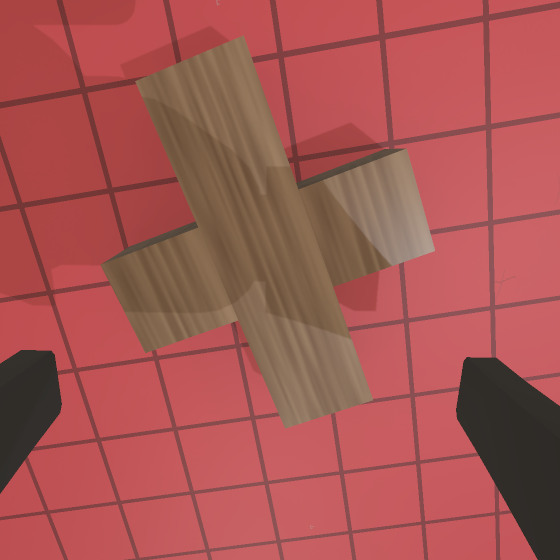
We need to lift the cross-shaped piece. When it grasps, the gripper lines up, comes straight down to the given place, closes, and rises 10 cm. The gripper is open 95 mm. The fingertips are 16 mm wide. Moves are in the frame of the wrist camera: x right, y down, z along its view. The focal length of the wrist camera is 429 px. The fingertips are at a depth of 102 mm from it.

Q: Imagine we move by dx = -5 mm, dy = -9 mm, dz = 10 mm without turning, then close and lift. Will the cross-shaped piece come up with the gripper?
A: No

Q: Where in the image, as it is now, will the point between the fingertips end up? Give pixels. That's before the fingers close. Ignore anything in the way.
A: (244, 339)

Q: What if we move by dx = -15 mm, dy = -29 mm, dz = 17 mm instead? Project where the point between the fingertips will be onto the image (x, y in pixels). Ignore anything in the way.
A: (209, 263)

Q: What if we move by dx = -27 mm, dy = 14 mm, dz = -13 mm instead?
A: (123, 464)

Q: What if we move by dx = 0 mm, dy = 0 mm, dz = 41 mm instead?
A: (265, 353)
